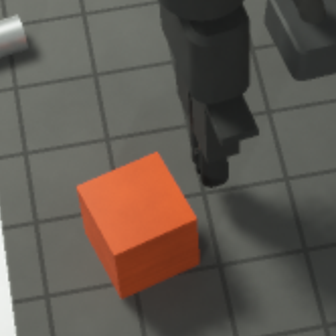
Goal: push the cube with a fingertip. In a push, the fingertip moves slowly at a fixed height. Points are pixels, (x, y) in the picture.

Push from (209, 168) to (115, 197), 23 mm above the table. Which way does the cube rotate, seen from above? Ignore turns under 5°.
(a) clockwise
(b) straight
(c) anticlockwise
c
